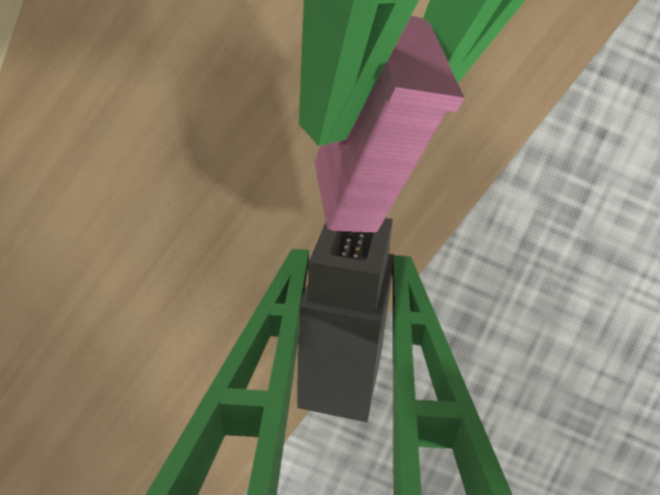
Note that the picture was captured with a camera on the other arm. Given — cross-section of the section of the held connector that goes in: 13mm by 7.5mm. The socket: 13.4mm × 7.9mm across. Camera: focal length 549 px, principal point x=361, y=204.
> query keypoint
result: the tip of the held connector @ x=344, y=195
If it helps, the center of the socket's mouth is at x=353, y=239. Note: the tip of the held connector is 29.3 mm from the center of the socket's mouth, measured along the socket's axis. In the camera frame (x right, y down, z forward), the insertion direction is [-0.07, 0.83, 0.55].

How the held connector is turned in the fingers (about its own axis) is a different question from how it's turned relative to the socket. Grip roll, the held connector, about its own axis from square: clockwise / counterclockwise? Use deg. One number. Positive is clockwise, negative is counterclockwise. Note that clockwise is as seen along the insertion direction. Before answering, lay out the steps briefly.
Across its tip, its midline runs from x=319, y=194 to x=369, y=197
Square in the fingers, that would run from x=324, y=203 to x=364, y=188
So it's rolled about 27° clockwise
=> +27
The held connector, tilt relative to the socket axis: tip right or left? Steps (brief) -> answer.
Tip at x=344, y=195
20 mm back along its center line: x=396, y=85
If it were straight, that would be at x=354, y=57
The difference has a component of 43.7 px right
At about 8.37 px/mm, that's 43.7 / 8.37 = 5.2 mm
Its back end leans asin(5.2 / 20) = 15° that way, so its tip points left
=> left
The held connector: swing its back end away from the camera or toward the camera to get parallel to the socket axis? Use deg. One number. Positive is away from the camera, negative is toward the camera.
+14
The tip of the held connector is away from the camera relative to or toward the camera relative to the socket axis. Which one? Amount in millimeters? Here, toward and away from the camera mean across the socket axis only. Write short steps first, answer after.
Tip at x=344, y=195, socket at x=353, y=239
Gap along the axis ≈ 29.3 mm
Pushed straight in, it lands at x=334, y=340
Its miss has a component of 100.8 px toward the camera
Scale that way ≈ 3.45 px/mm
Offset = 100.8 / 3.45 = 29.2 mm
=> toward, 29.2 mm
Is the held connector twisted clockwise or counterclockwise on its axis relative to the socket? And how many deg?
counterclockwise, 25°
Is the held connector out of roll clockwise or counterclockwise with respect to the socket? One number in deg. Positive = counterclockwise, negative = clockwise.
+25
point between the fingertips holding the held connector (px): x=369, y=121
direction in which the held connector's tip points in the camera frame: [-0.32, 0.63, 0.70]
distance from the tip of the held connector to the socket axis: 29.3 mm
